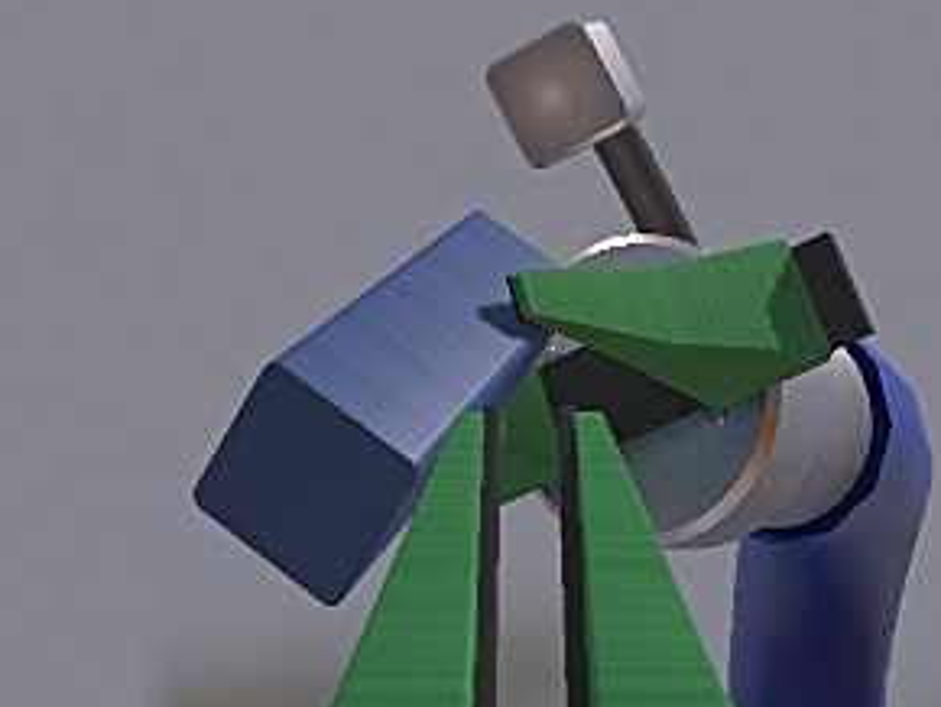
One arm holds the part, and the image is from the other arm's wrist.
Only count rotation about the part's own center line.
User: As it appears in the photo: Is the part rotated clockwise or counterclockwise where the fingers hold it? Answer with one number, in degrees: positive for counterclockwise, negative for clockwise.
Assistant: 29.3

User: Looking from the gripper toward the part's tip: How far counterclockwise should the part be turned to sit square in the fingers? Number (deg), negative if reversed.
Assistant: 29.3

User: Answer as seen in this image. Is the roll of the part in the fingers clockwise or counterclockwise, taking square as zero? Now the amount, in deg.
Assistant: Counterclockwise, 29.3°

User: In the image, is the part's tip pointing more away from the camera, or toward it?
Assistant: Toward
